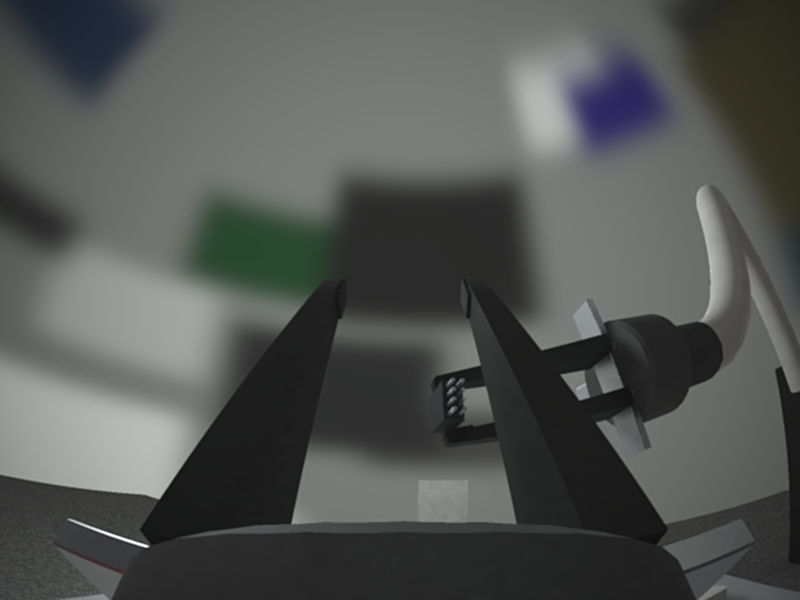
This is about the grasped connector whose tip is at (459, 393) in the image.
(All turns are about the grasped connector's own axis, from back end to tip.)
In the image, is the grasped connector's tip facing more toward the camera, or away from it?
Toward
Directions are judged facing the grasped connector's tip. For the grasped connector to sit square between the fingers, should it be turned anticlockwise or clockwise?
Anticlockwise
